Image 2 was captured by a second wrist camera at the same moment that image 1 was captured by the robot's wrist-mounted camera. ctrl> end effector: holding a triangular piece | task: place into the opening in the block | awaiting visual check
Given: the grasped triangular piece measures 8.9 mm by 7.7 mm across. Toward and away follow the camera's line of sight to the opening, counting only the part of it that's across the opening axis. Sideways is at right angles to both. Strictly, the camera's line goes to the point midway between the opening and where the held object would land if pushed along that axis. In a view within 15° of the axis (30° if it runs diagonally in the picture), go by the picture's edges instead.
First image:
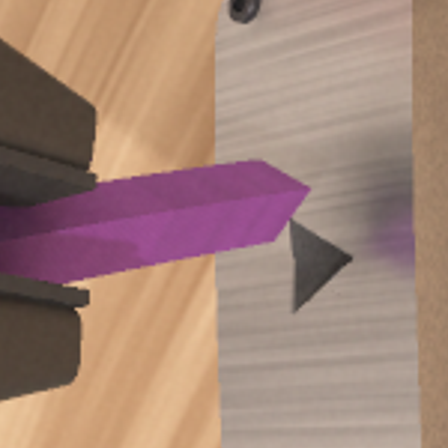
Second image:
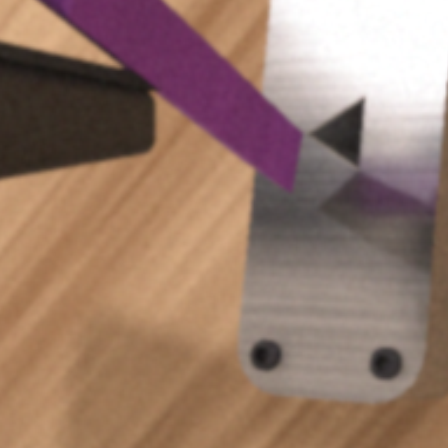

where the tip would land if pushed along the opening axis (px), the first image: (336, 202)
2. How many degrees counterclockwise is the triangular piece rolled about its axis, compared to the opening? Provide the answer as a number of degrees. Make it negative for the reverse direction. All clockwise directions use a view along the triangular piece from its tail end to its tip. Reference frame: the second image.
1.2
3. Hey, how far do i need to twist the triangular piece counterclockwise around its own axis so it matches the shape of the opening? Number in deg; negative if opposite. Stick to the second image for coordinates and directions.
-1.2
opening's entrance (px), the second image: (343, 133)
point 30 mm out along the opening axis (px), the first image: (92, 249)
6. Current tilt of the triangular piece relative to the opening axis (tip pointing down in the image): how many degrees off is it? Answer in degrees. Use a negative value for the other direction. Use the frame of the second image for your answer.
13.1
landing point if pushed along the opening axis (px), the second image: (316, 176)
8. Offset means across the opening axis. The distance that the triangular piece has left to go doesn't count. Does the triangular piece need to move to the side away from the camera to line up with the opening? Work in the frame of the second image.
No
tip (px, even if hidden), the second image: (281, 164)
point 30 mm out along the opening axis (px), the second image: (189, 66)
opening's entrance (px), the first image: (311, 263)
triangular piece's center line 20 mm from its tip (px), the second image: (199, 95)
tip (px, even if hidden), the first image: (285, 195)
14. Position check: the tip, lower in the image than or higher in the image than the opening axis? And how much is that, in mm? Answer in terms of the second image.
7.2 mm lower
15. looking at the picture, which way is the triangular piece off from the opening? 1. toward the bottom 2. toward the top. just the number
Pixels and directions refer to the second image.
1
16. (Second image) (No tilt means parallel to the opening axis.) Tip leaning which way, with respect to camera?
Away from the camera.
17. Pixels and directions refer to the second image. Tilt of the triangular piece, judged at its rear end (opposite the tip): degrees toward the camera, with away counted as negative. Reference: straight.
4.8°
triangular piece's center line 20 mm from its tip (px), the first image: (120, 223)
